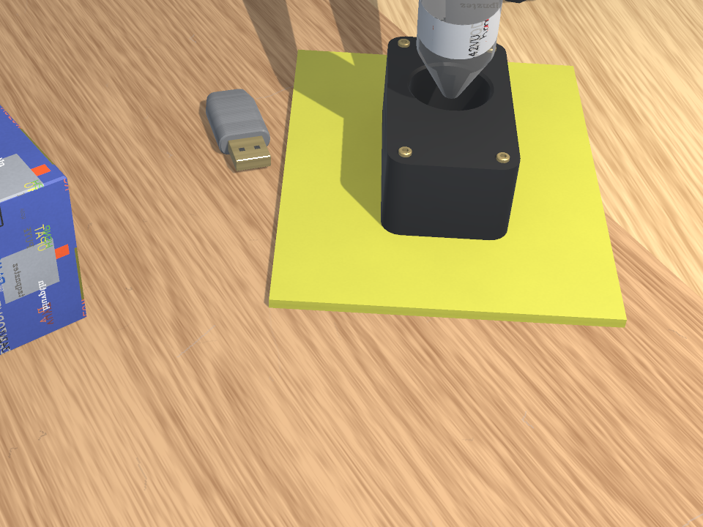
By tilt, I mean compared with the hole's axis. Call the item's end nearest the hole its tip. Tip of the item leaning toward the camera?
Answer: No

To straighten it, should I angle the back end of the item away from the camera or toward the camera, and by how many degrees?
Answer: Away from the camera, 16 degrees

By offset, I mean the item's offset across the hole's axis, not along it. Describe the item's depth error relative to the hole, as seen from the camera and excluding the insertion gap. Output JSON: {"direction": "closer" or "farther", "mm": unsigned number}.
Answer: {"direction": "closer", "mm": 4.9}

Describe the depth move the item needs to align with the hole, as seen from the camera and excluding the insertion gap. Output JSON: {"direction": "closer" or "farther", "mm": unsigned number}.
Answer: {"direction": "farther", "mm": 4.9}
